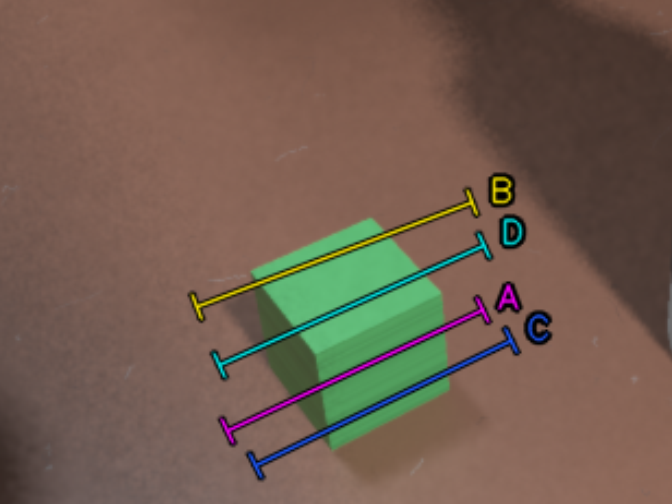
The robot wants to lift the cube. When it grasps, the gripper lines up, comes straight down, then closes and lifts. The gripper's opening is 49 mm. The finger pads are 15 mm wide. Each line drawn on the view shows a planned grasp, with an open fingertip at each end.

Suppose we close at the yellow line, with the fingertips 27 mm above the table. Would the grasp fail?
Yes.
